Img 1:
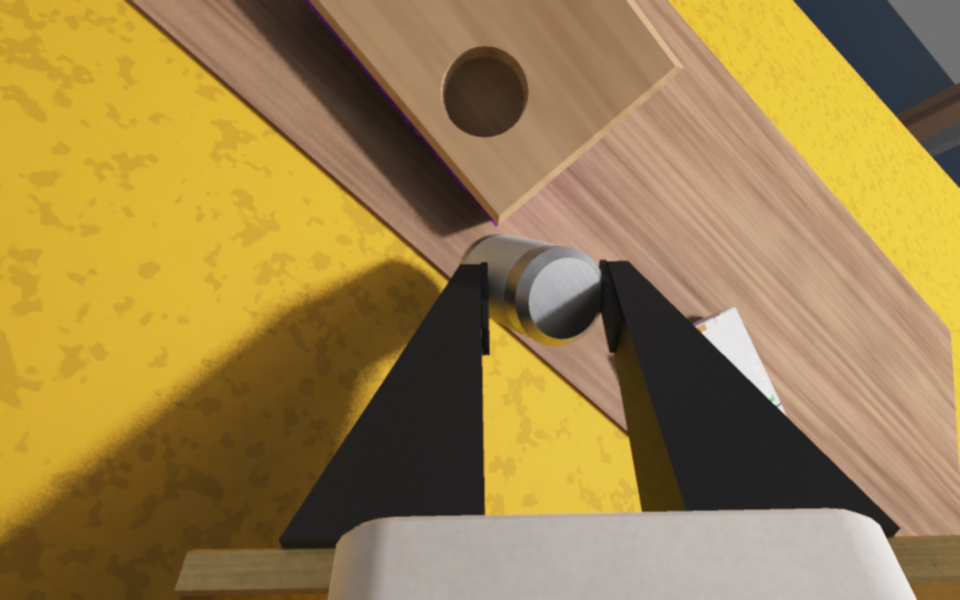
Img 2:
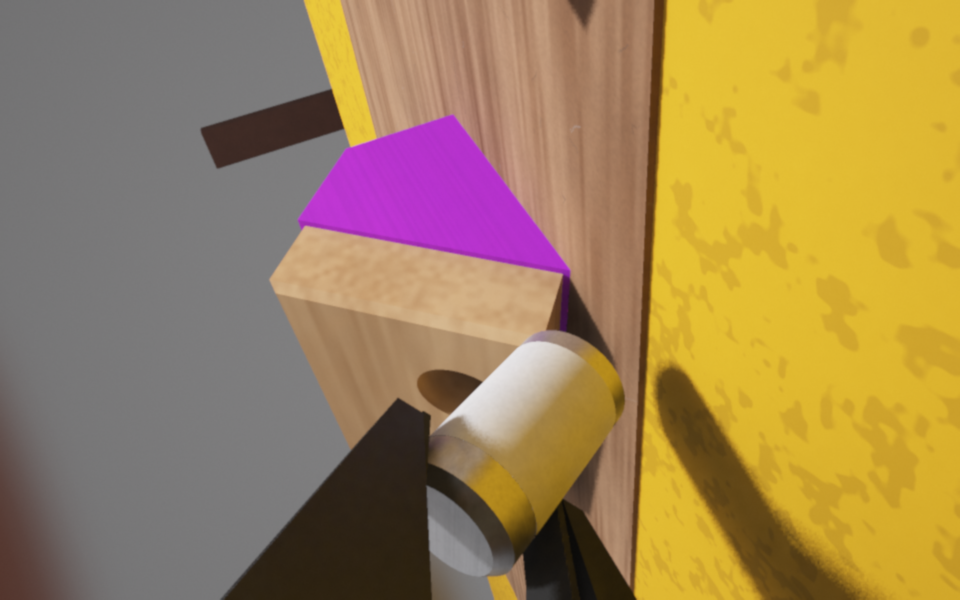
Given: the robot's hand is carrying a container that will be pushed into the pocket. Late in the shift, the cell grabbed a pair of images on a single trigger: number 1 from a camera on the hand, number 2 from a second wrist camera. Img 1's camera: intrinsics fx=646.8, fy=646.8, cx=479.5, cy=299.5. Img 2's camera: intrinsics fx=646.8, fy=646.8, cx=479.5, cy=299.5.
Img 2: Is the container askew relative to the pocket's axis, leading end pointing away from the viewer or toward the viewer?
away
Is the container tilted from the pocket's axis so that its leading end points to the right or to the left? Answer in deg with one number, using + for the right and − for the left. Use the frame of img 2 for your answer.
20
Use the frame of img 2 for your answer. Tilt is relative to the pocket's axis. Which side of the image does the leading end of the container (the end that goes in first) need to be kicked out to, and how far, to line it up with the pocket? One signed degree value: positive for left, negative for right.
20°
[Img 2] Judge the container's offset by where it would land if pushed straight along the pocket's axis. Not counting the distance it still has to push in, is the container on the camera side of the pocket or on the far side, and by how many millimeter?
On the camera side, 40.0 mm.
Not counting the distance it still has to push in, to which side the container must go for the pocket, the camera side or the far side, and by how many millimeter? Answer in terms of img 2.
To the far side, 40.0 mm.
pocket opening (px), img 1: [484, 92]
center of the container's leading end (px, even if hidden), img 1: [492, 274]
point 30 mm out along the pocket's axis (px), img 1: [485, 77]
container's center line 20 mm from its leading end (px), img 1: [528, 286]
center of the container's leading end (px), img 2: [575, 374]
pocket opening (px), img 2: [460, 397]
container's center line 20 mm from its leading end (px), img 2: [512, 448]
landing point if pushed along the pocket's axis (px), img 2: [586, 331]
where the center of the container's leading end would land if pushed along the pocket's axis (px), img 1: [492, 267]
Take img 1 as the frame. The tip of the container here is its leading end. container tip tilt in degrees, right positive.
-22
